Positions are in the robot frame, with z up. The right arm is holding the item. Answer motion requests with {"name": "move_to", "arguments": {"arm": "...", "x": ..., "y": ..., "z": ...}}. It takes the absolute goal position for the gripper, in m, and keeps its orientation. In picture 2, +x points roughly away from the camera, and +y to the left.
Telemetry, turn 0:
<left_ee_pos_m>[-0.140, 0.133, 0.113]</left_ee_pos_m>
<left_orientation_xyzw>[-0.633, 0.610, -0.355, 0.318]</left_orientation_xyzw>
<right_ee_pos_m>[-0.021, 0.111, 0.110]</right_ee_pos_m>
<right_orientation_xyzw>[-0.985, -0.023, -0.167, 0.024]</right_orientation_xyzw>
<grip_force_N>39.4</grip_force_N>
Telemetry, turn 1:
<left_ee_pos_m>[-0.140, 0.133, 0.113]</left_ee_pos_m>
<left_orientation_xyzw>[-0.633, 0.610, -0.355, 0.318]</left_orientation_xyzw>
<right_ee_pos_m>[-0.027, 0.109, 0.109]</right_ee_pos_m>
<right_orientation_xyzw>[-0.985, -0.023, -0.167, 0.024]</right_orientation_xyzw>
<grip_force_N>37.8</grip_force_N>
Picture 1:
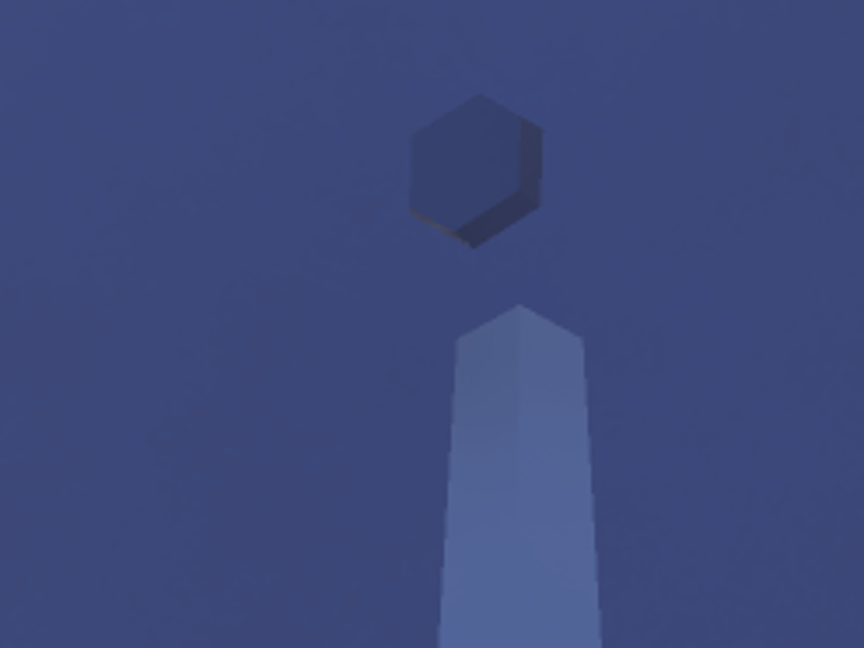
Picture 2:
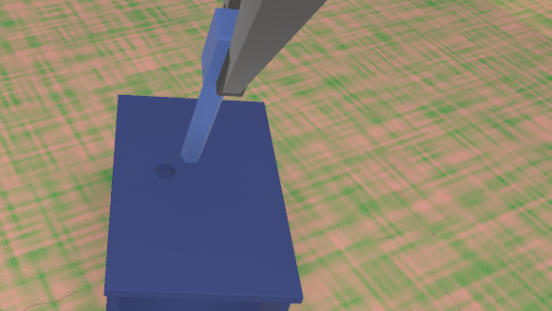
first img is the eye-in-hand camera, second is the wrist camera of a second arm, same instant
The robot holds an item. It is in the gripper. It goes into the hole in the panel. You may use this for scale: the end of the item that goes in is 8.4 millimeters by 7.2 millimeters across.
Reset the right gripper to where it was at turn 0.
{"name": "move_to", "arguments": {"arm": "right", "x": -0.021, "y": 0.111, "z": 0.110}}
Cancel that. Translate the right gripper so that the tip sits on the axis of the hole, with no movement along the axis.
{"name": "move_to", "arguments": {"arm": "right", "x": -0.026, "y": 0.118, "z": 0.109}}
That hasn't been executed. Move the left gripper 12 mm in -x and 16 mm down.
{"name": "move_to", "arguments": {"arm": "left", "x": -0.152, "y": 0.133, "z": 0.097}}
